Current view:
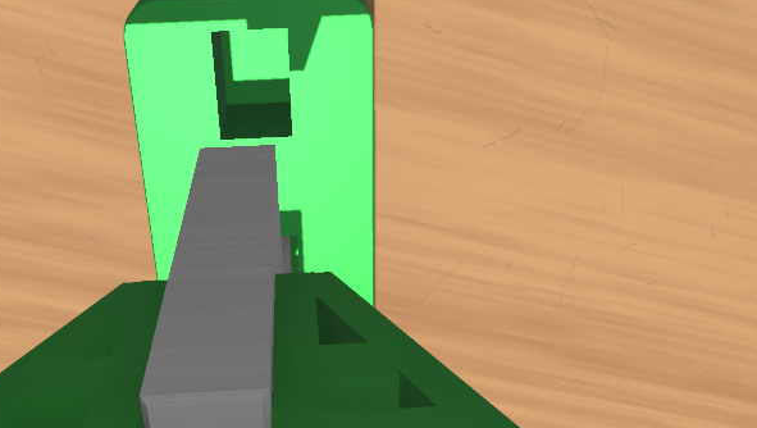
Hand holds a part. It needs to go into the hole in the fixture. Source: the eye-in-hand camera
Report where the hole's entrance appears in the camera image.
(252, 85)
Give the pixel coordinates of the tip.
(242, 202)
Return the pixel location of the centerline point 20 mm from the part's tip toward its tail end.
(231, 312)
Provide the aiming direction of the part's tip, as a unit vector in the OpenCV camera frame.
[-0.04, -0.39, 0.92]
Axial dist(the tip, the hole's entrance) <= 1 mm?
No
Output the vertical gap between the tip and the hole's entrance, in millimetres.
34.5
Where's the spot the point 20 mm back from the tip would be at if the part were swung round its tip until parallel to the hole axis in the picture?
(232, 312)
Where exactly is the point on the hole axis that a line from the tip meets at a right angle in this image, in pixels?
(242, 191)
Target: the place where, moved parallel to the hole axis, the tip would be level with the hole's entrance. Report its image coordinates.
(253, 94)
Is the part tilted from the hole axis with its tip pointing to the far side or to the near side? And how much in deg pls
0 degrees
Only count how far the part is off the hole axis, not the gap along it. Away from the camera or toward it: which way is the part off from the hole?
away
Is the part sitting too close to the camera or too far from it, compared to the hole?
Too far
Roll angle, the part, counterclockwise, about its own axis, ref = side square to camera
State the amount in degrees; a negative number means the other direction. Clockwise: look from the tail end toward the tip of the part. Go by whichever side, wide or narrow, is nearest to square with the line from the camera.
9
